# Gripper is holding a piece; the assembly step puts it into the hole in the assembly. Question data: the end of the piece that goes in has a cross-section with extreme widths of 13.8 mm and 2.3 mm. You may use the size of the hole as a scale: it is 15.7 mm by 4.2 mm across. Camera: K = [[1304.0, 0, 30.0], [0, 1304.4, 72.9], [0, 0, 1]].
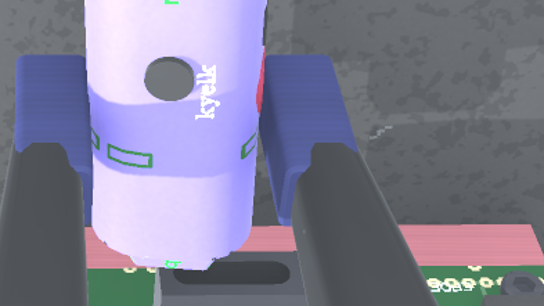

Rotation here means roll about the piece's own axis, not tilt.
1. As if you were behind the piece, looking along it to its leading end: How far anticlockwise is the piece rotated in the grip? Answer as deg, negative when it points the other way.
-8.8
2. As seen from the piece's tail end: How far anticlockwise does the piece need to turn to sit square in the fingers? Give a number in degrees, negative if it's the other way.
8.8
